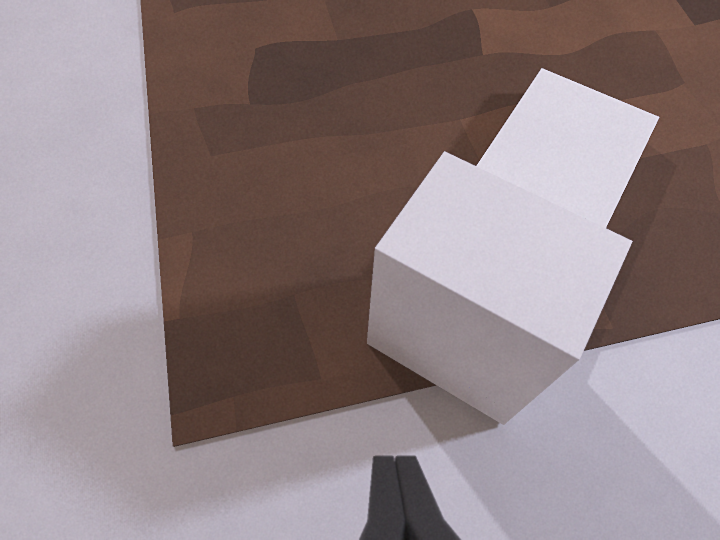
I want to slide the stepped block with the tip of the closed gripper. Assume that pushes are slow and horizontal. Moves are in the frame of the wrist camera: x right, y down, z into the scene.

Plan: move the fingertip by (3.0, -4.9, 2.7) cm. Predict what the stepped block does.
It slides along with almost no turn.

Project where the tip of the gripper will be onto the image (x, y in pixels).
(499, 268)

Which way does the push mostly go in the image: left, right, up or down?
up

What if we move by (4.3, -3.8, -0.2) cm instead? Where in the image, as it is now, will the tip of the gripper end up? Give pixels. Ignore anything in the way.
(599, 315)
